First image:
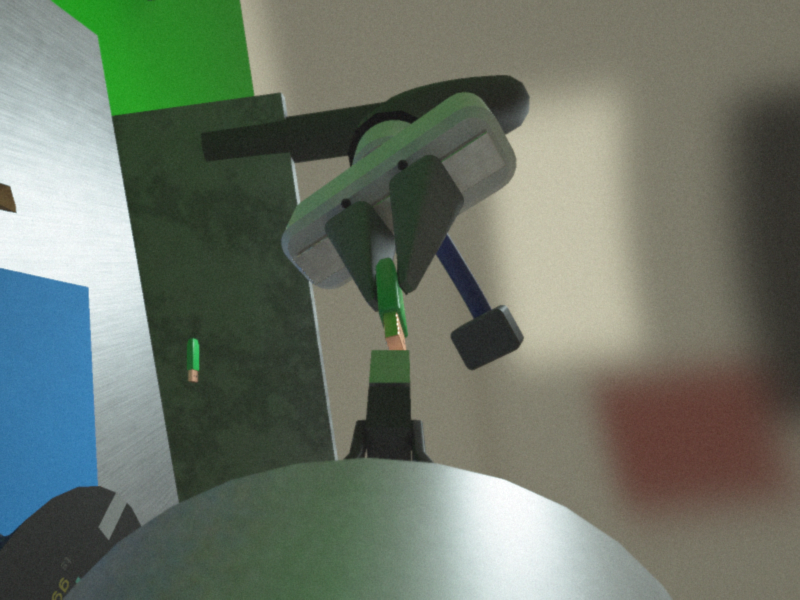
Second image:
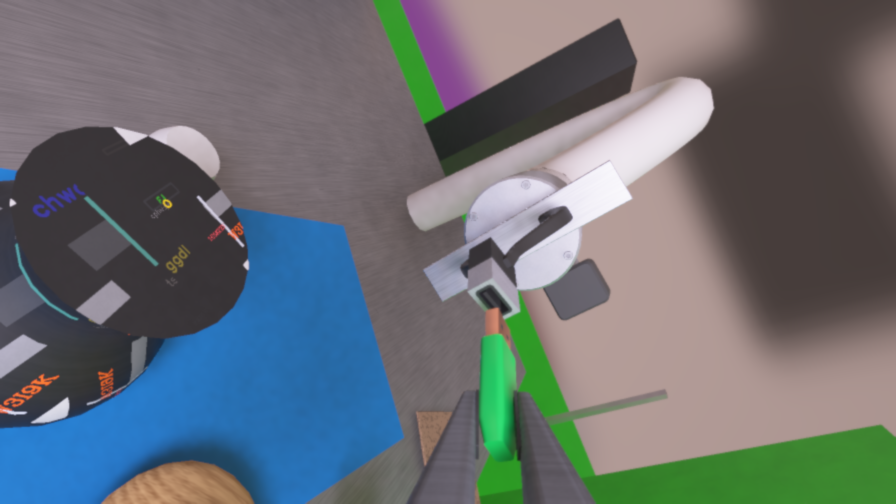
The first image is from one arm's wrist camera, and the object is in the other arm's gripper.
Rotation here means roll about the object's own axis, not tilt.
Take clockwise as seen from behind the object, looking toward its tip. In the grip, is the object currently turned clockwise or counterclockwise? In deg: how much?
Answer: Counterclockwise, 21 degrees
